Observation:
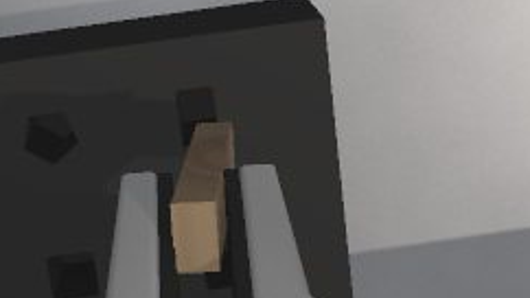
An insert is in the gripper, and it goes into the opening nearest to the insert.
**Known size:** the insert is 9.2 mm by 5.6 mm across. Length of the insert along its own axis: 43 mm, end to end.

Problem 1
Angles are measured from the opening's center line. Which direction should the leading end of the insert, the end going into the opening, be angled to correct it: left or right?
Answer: left

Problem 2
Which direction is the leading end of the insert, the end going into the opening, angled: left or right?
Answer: right

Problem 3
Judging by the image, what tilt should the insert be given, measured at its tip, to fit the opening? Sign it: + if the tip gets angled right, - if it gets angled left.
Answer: -5.2°

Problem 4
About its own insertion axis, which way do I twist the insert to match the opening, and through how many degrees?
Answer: Counterclockwise, through 3.6 degrees.

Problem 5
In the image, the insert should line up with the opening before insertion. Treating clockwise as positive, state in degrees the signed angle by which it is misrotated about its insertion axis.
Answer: +3.6°

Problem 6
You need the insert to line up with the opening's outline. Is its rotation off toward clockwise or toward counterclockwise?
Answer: It's off toward clockwise.

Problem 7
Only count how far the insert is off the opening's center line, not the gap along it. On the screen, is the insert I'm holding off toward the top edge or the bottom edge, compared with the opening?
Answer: bottom

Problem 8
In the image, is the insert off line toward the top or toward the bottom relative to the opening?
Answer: Toward the bottom

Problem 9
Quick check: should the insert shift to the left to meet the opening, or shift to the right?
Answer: It should shift to the left.

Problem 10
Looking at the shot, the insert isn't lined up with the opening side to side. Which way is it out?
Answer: Right
